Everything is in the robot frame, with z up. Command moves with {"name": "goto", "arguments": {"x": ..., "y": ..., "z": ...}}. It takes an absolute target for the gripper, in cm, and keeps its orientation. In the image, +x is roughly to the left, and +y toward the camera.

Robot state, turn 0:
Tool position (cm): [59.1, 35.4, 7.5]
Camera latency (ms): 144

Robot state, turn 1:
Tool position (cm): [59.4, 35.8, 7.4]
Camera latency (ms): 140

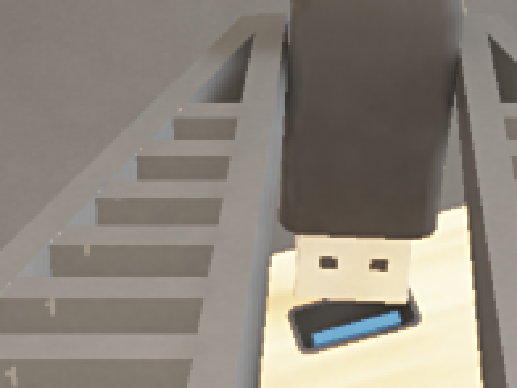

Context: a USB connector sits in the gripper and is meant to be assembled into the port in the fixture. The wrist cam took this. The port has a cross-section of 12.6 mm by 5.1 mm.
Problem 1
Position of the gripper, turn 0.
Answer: [59.1, 35.4, 7.5]

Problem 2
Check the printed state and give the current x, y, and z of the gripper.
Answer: [59.4, 35.8, 7.4]

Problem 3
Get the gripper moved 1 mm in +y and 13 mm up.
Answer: {"name": "goto", "arguments": {"x": 59.4, "y": 35.9, "z": 8.7}}
